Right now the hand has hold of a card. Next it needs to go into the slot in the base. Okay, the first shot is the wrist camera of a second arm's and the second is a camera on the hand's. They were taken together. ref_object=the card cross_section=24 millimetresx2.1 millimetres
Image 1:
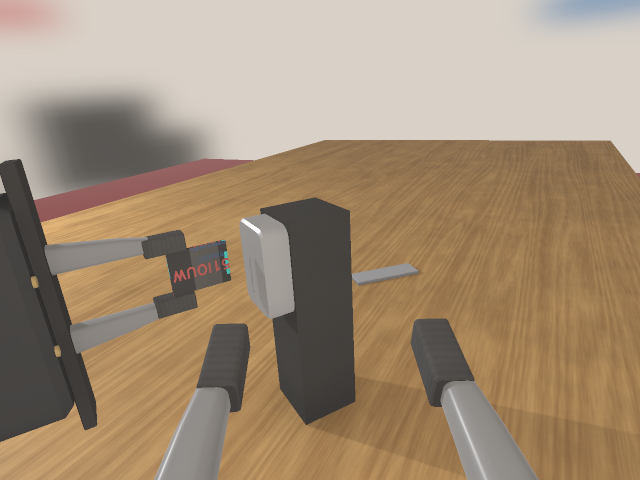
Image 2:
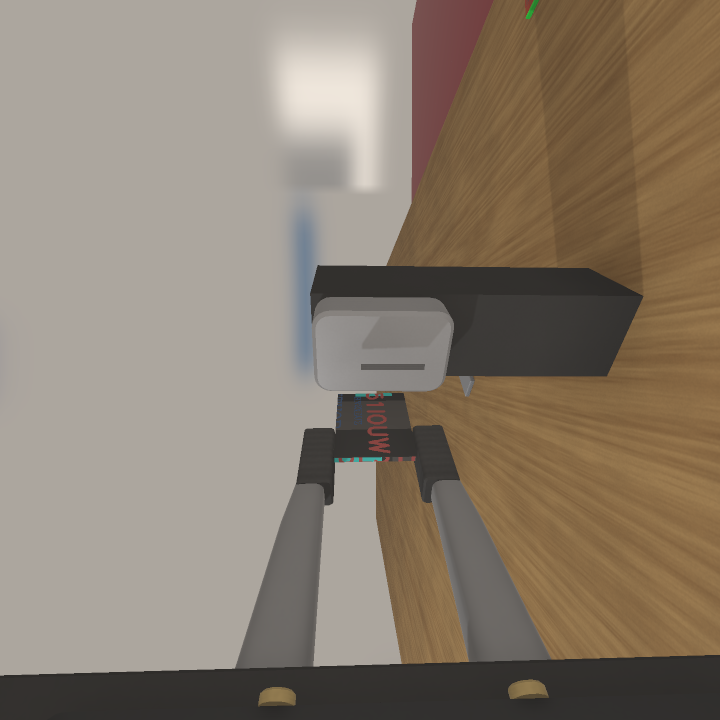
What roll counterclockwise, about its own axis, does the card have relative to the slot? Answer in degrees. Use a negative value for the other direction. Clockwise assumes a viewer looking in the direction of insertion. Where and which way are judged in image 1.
2
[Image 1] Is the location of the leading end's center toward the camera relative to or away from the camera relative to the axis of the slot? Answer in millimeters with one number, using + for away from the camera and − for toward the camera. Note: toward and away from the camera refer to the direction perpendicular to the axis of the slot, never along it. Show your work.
Image 1: leading end at [227, 260], slot at [251, 273]
Image 2: leading end at [370, 395], slot at [392, 367]
Let g be the gap along the axis, d the offset away from image 1's camera, and s the offset downward in image 1
s ≈ -10.5 mm
In image 1 it looks 10.6 mm out along the axis: 0.96 g + 0.28 d + 0.01 s = 10.6
In image 2 it looks 8.7 mm out along the axis: 0.55 g + 0.82 d - 0.16 s = 8.7
Solving: g = 10.8 mm, d = 1.3 mm
=> 1.3
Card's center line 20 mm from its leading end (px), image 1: [192, 269]
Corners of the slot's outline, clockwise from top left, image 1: [247, 252], [249, 253], [254, 293], [252, 291]
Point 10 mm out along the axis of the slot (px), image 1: [234, 277]
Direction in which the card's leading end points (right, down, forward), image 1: [0.85, -0.22, 0.47]
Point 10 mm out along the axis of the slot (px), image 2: [395, 381]
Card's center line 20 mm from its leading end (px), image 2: [373, 431]
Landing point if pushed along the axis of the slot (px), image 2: [369, 379]
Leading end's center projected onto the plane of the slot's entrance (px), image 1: [245, 255]
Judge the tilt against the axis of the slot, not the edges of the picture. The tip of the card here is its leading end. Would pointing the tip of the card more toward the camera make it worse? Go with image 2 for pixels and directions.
No
